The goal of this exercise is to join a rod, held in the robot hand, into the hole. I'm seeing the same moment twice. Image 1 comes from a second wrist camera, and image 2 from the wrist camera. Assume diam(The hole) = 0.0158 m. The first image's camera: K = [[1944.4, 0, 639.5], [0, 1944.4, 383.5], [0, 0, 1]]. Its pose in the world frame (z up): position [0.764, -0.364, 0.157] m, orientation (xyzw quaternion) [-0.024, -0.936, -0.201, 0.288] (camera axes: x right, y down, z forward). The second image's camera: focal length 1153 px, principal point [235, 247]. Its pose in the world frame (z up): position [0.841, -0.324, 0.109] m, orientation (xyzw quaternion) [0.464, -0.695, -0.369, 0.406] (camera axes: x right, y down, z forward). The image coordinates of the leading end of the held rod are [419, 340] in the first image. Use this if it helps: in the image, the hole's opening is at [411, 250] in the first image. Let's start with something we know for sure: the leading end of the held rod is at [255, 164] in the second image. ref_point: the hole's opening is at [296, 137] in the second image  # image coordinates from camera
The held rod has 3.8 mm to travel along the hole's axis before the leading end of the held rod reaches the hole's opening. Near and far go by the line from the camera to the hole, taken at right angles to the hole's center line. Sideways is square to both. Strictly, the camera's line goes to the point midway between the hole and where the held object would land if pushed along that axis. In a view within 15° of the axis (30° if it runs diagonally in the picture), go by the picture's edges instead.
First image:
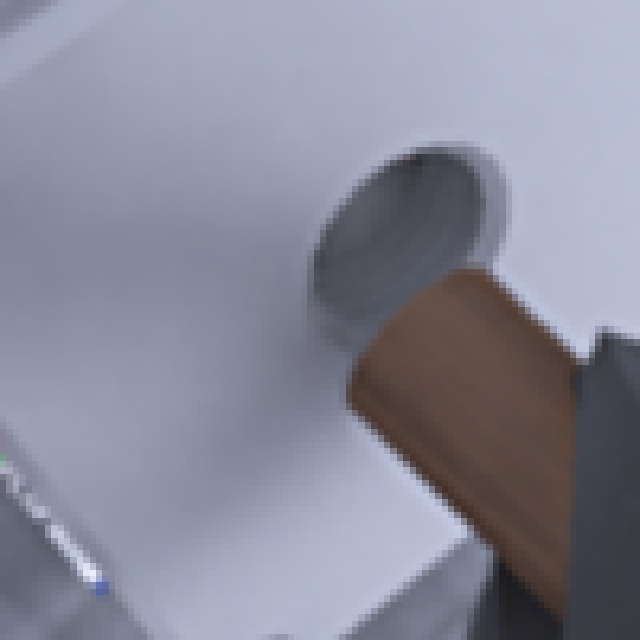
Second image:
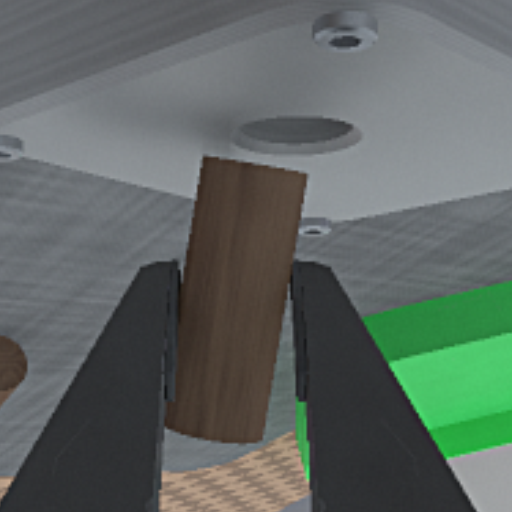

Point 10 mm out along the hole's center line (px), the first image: [489, 322]
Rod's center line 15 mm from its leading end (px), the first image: [556, 473]
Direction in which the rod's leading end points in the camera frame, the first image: [-0.71, -0.66, 0.25]
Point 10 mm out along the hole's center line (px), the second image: [296, 207]
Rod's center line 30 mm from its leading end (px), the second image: [219, 377]
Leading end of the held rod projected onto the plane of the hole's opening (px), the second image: [255, 138]
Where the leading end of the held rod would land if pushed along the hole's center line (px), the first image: [390, 313]
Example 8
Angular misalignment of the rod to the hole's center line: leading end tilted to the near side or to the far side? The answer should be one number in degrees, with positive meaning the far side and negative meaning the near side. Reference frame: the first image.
-17
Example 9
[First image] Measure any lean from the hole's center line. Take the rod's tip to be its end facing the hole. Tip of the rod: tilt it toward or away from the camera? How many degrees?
Away, 17°
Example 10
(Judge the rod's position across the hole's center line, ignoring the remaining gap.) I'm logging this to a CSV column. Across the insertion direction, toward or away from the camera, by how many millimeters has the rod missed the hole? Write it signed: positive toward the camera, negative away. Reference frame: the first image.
-3.4
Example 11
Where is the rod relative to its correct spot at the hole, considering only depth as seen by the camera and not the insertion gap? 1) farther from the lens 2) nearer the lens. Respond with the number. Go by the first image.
1
